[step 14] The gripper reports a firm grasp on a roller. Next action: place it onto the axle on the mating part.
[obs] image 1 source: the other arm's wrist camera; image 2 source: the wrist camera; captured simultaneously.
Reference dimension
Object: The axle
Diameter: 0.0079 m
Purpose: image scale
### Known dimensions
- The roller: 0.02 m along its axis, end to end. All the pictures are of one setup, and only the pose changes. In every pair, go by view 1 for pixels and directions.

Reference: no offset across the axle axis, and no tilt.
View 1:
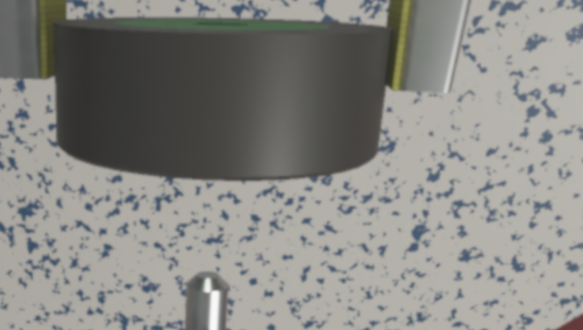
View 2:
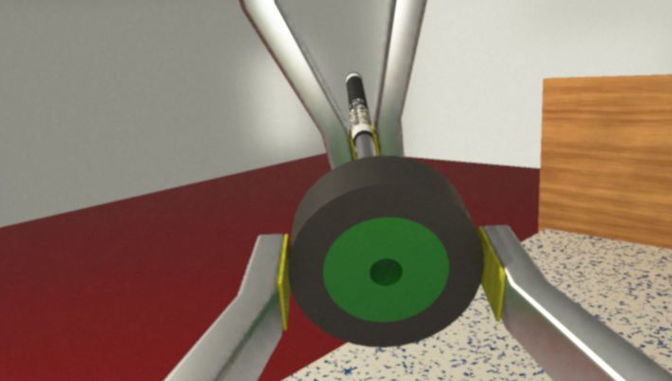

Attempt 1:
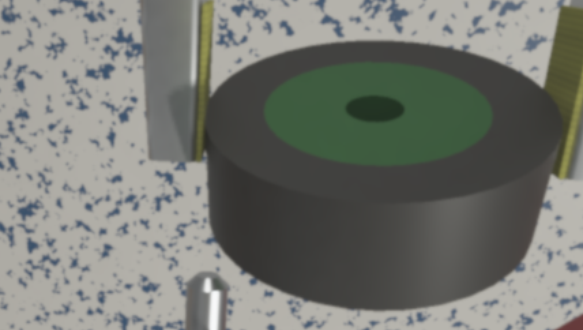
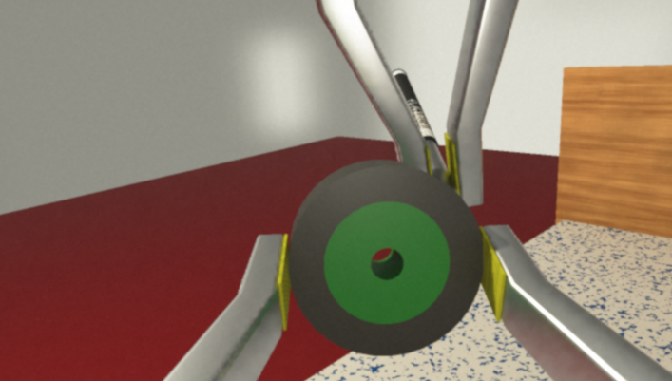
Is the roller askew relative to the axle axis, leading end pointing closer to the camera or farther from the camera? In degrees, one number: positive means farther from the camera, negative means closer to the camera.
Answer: +19
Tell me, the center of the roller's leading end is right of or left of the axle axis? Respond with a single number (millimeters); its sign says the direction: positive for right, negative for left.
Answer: +26.8
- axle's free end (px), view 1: [207, 274]
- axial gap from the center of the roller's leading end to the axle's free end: 12.9 mm

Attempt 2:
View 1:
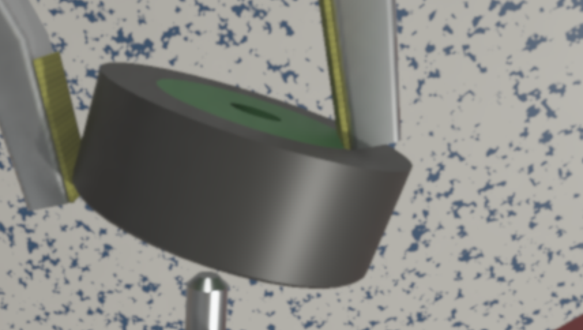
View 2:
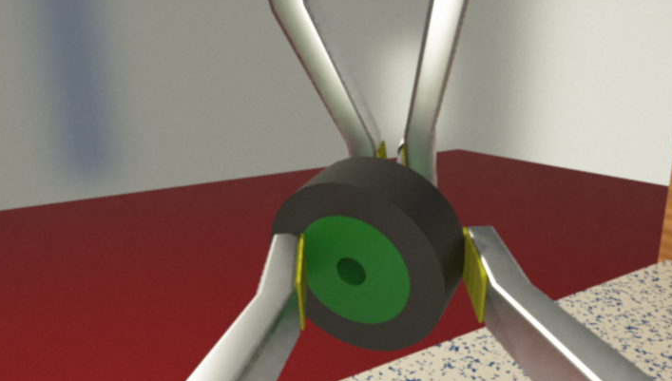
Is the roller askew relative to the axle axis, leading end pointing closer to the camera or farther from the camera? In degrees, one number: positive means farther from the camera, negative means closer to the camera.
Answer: 0
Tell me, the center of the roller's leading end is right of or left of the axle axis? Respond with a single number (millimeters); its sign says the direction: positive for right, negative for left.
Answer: +1.5
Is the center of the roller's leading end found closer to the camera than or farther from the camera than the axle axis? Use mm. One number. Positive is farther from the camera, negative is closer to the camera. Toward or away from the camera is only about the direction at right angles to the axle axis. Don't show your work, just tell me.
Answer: -0.1
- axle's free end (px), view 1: [207, 274]
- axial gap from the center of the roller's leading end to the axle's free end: 10.6 mm

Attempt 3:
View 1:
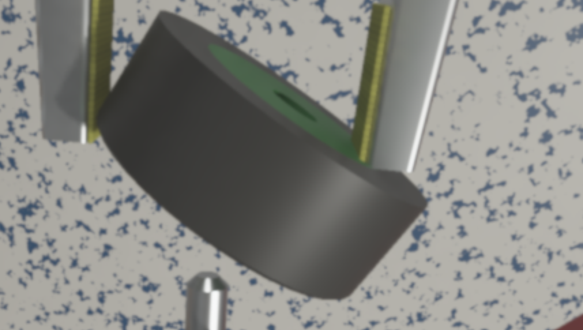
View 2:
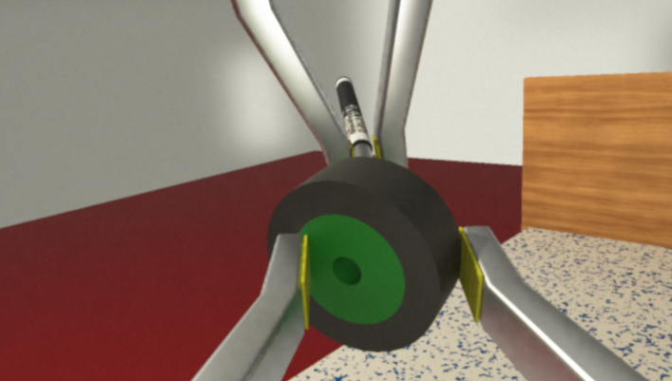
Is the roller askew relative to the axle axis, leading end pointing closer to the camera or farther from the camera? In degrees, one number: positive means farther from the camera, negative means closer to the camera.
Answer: +3
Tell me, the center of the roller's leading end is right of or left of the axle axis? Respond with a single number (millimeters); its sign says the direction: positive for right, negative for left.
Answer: +2.5
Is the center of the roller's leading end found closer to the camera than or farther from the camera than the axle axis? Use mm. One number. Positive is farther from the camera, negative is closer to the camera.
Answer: 0.0
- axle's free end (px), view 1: [207, 274]
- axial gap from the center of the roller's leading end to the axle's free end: 14.3 mm

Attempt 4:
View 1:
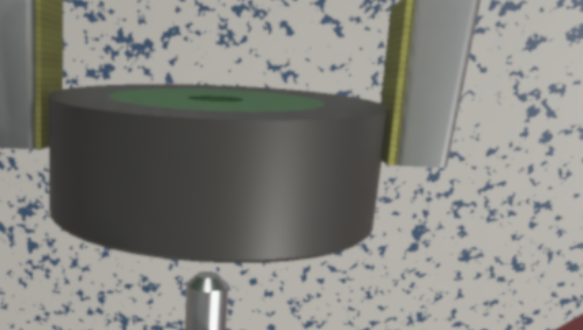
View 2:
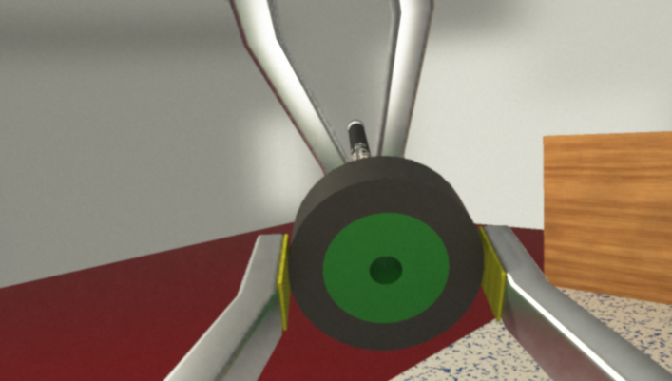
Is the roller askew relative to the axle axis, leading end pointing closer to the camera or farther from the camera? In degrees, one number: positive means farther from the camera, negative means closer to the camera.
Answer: -2
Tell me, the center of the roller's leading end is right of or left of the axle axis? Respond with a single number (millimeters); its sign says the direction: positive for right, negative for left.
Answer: -0.4
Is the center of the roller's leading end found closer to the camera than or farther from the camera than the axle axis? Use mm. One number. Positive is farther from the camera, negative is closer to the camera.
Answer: -5.5
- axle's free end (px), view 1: [207, 274]
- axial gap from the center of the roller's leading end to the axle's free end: 12.5 mm

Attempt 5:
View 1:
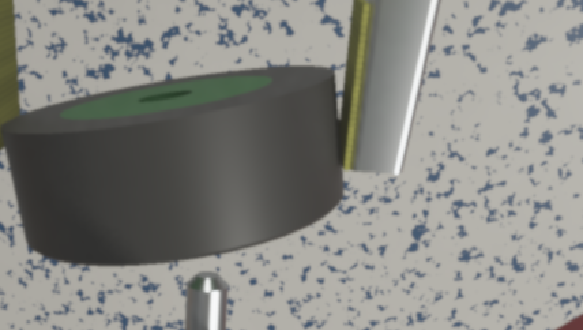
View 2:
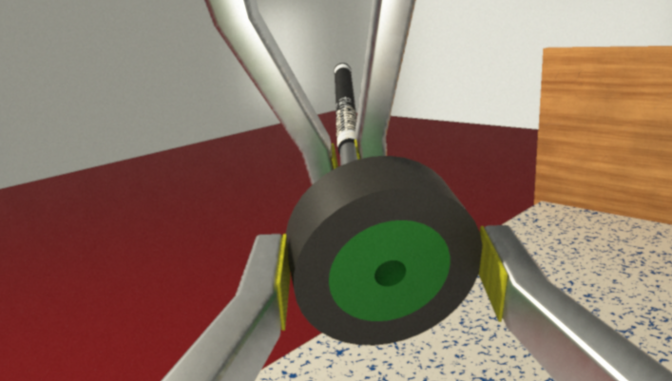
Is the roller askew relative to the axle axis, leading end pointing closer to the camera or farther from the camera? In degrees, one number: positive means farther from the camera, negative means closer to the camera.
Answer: 0
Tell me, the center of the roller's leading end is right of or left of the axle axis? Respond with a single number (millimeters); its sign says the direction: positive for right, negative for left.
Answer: -5.0
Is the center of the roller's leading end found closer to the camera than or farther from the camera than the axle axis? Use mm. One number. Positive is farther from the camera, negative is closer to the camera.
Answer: -5.1
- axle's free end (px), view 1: [207, 274]
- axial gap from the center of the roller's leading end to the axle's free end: 13.0 mm
